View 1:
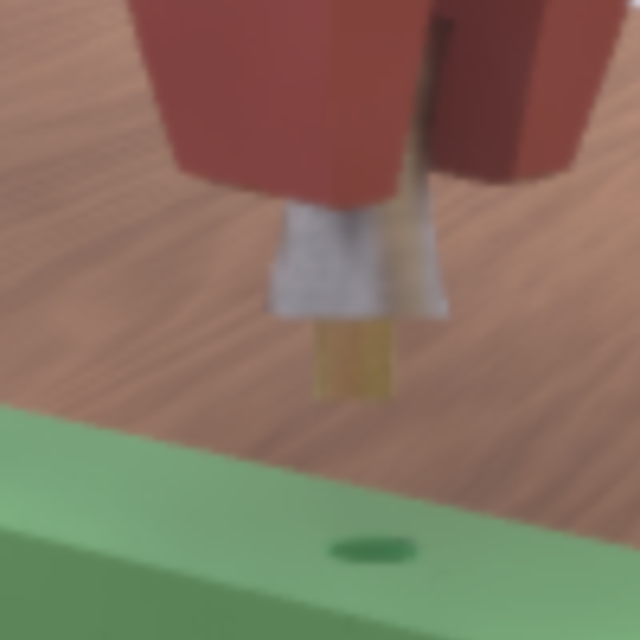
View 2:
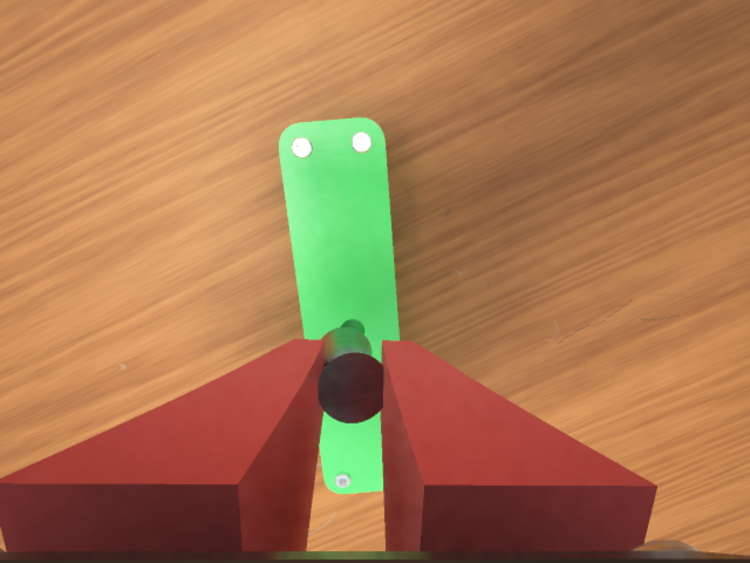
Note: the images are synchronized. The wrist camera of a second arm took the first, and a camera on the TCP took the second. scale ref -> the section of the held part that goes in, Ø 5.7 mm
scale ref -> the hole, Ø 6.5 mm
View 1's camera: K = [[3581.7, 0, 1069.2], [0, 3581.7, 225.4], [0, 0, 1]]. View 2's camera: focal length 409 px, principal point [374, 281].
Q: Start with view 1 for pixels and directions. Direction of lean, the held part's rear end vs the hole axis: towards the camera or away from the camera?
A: away

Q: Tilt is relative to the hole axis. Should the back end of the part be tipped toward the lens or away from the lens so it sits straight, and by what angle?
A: Toward the lens, 12°

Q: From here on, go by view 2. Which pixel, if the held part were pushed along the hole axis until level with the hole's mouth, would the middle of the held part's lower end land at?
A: [344, 330]

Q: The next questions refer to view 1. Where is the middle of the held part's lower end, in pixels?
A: [354, 398]

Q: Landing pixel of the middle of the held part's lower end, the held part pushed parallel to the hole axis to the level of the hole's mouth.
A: [348, 554]

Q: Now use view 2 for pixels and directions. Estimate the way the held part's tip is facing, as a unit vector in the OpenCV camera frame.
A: [-0.16, -0.10, 0.98]

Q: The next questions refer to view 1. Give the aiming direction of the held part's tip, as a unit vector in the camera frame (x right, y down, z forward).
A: [-0.02, 1.00, -0.01]

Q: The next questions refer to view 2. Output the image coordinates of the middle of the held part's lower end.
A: [341, 348]

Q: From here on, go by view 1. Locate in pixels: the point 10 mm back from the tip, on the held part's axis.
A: [357, 252]

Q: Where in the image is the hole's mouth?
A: [373, 549]

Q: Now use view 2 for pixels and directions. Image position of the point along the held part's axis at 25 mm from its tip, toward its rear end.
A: [353, 386]

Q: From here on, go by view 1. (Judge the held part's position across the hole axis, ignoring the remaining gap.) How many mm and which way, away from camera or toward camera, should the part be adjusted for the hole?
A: 1 mm away from the camera.

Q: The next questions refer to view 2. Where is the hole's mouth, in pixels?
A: [352, 331]

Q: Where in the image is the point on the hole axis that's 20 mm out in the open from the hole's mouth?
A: [349, 366]

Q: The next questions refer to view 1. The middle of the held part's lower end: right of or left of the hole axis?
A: left

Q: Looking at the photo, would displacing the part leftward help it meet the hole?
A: No

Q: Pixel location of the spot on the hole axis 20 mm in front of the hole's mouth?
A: [383, 267]
